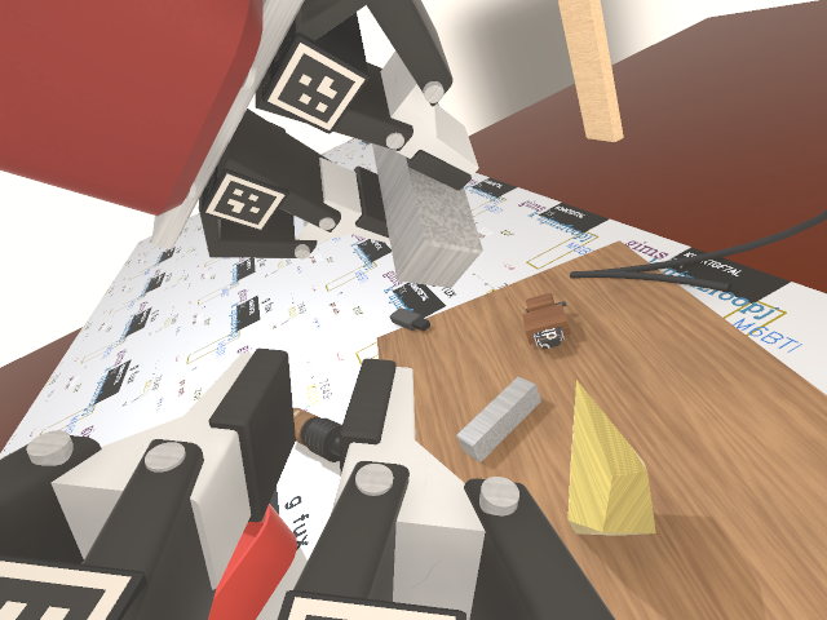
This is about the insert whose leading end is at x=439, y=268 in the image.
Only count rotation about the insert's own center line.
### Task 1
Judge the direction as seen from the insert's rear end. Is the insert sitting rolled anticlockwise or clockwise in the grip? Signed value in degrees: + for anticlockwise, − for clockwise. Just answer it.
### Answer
-13
